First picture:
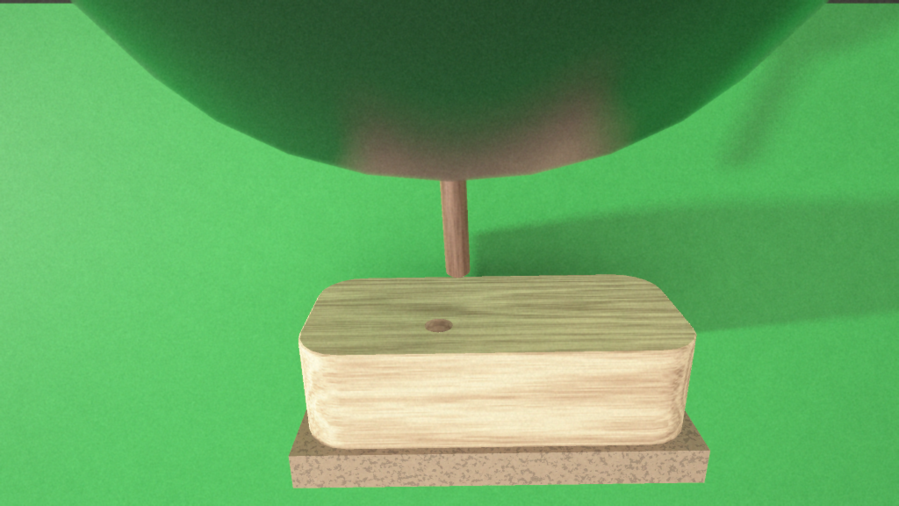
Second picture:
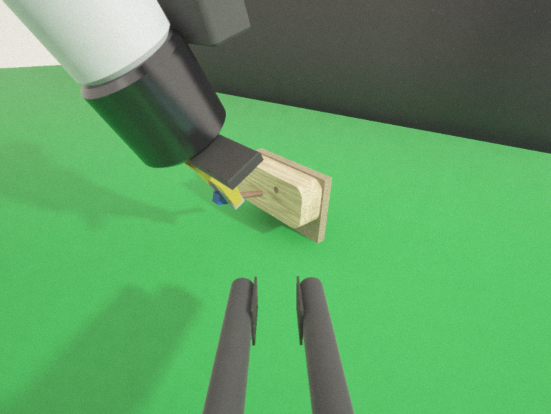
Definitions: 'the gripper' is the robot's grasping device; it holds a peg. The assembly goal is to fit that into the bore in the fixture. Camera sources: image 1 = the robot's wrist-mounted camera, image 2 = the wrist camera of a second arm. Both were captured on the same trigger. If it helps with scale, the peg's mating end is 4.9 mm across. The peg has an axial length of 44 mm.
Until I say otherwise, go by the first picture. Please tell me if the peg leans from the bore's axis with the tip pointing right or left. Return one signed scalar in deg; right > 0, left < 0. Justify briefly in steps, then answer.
Tip at [458, 272]
20 mm back along its center line: [453, 185]
If it were straight, that would be at [457, 176]
The difference has a component of 4.1 px left
At about 5.29 px/mm, that's 4.1 / 5.29 = 0.8 mm
Its back end leans asin(0.8 / 20) = 2° that way, so its tip points right
Answer: 2
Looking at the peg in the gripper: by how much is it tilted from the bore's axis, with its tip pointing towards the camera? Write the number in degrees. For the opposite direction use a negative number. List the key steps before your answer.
If it were straight, the peg would be seen about 67° from end-on
It's seen about 54° from end-on
Its back end leans 67 - 54 = 13° closer to the camera, so its tip points farther from the camera
Answer: -13
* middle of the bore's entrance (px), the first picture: [438, 325]
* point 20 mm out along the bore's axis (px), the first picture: [436, 236]
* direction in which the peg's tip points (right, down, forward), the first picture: [0.05, 0.83, 0.56]
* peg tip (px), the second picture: [261, 193]
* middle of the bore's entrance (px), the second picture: [276, 190]
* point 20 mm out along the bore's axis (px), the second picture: [256, 197]
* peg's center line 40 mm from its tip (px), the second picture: [220, 197]
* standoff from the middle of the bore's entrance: 11.8 mm
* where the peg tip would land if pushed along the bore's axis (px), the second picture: [272, 189]
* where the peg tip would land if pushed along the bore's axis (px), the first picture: [458, 323]
